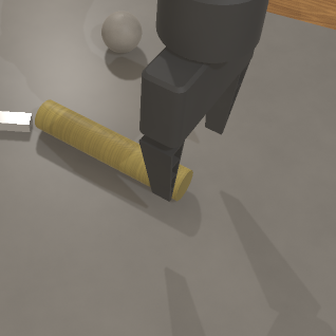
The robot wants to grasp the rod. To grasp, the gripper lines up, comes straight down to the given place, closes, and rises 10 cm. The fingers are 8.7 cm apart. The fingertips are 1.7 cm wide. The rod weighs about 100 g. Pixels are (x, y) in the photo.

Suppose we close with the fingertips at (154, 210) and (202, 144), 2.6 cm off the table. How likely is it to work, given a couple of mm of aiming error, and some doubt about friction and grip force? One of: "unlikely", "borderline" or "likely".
unlikely
